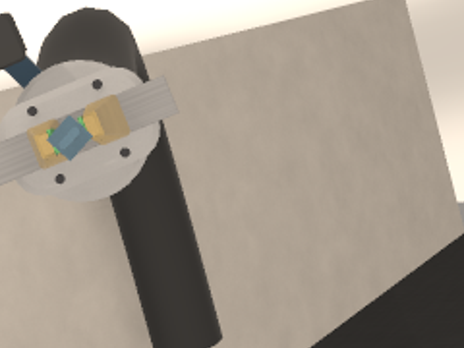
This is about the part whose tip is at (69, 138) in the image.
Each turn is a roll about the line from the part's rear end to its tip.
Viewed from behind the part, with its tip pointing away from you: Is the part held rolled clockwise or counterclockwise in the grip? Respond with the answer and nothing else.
Clockwise
